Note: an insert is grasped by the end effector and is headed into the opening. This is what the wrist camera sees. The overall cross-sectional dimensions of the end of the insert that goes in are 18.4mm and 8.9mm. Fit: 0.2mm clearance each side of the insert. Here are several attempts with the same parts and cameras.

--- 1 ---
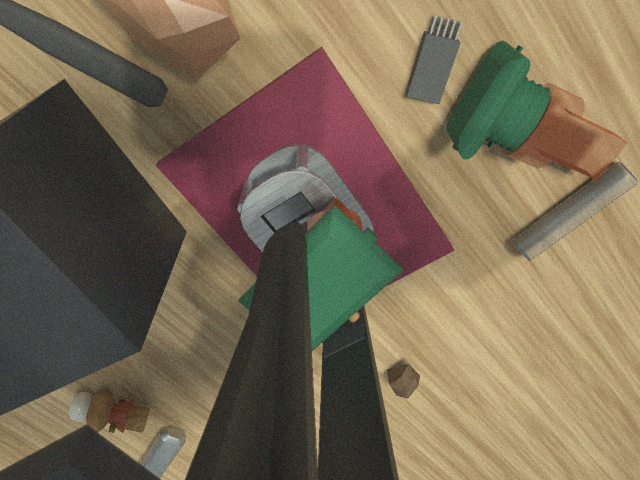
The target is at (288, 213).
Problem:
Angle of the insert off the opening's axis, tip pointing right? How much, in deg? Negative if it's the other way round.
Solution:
4
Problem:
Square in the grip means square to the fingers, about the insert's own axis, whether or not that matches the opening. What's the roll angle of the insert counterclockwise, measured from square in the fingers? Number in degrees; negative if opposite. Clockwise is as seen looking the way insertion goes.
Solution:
12
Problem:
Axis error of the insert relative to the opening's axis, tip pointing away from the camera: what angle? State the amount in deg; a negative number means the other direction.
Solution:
11
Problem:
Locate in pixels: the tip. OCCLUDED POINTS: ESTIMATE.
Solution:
(328, 220)

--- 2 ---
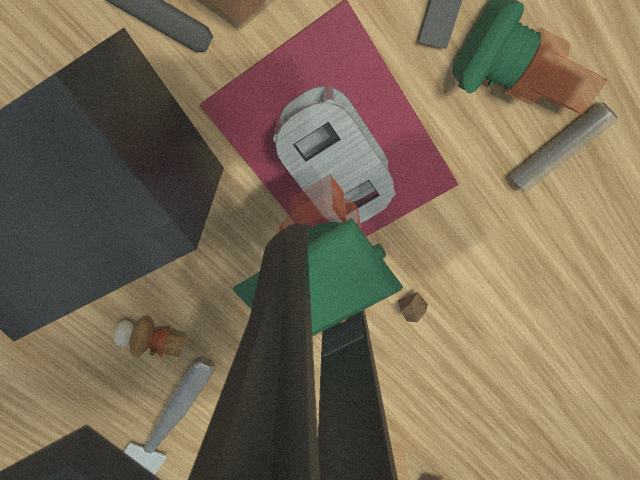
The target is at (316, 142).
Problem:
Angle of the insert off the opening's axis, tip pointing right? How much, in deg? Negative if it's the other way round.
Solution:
0
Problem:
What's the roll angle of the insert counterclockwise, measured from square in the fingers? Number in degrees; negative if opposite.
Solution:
0
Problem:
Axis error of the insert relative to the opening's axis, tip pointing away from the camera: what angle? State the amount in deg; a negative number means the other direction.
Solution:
0
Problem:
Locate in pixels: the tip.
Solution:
(317, 194)

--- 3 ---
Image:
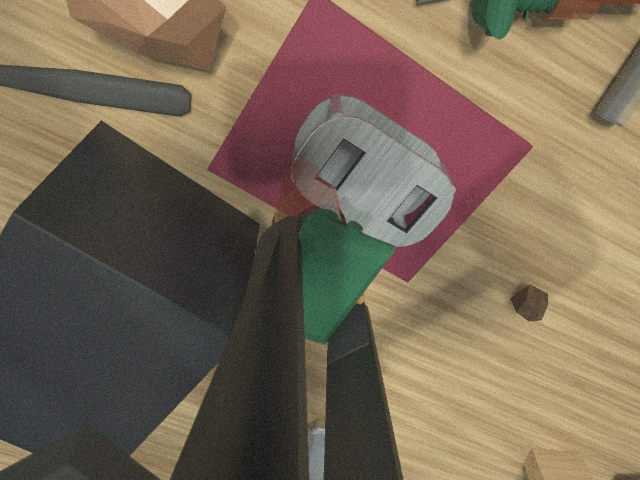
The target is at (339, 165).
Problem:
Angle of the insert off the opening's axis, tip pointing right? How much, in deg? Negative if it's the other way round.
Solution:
-8
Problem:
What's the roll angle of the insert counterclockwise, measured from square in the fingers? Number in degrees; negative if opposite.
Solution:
27
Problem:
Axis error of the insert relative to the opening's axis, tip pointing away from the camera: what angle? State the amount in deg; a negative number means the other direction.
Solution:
-5
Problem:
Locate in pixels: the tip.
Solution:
(296, 179)

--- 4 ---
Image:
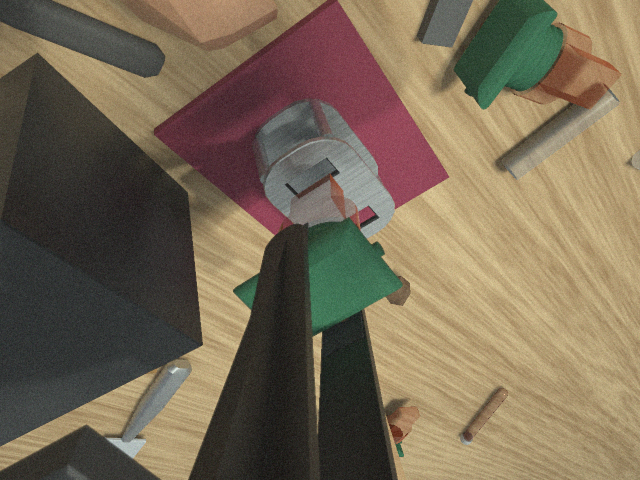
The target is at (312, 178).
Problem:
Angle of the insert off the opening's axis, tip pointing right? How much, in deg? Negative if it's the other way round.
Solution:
8
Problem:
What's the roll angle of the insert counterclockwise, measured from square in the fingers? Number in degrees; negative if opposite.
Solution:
2
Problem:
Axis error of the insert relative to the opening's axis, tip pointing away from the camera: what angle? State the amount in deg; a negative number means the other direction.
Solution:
19
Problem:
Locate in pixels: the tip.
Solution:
(317, 193)

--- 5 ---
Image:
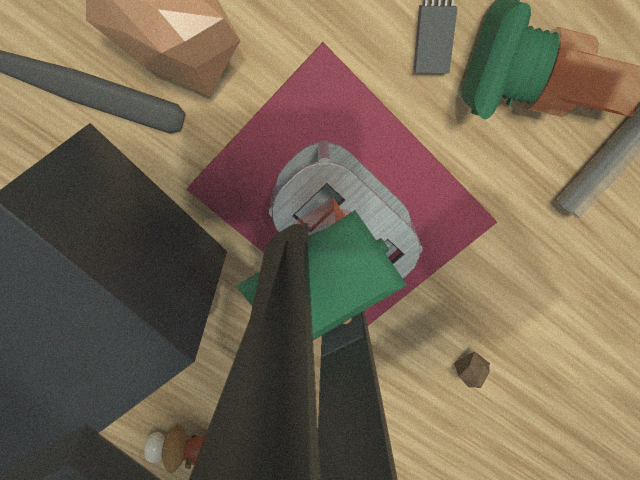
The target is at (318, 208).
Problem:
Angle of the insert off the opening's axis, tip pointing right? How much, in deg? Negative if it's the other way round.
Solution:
0
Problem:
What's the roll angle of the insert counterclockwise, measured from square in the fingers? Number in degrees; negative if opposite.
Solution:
0
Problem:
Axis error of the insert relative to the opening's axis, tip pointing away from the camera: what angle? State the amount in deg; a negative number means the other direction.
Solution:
6
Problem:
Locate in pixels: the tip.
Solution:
(319, 217)
